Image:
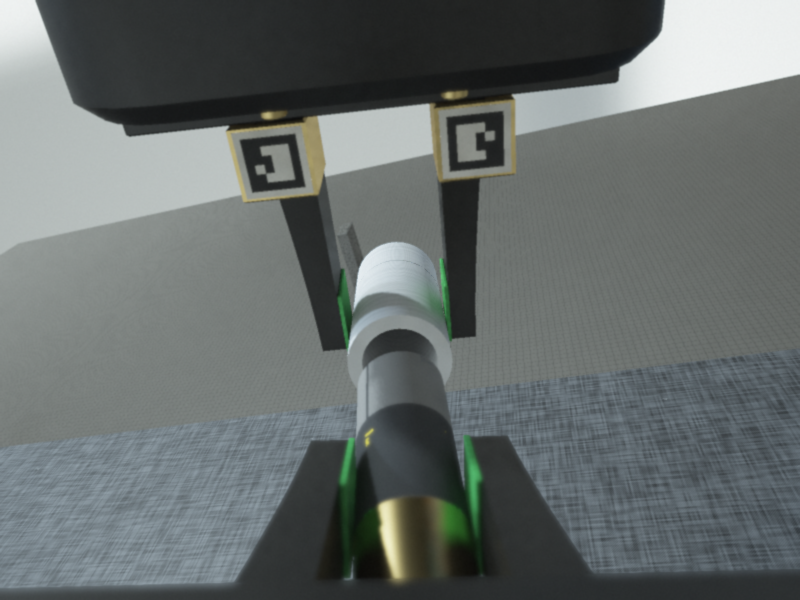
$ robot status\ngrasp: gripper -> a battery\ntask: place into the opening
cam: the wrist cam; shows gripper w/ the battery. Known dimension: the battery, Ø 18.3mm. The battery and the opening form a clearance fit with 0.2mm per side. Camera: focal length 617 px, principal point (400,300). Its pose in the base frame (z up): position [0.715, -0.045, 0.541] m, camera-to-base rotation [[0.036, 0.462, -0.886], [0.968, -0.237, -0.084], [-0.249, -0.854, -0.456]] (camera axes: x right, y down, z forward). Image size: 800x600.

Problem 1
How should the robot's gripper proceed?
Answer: Tilt the battery's rear end 3° toward the viewer, pivoting on its tip. Move the battery 5.3 mm away from the viewer. Then slide it straight in.

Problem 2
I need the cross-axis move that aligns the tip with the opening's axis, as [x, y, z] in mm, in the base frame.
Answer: [0.4, -1.1, -5.1]

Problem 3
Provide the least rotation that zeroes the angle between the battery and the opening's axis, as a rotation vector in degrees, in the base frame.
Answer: [0, -4, -1]

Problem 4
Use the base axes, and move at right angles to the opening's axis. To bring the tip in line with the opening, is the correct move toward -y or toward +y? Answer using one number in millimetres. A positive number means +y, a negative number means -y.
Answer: -1.1

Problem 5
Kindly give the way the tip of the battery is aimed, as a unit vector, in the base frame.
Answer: [-1.00, -0.01, -0.02]

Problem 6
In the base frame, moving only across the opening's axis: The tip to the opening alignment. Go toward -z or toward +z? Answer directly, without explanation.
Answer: -z
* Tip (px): (400,387)
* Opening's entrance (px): (399,362)
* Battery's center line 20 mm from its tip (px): (405,448)
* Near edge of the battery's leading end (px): (399,350)
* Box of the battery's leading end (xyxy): [357, 350, 442, 421]
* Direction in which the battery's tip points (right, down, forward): [-0.05, -0.44, 0.89]
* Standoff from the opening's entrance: 20.2 mm
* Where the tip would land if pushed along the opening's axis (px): (399,343)
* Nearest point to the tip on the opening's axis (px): (401,408)
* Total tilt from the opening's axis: 4°
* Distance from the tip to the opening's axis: 5.3 mm
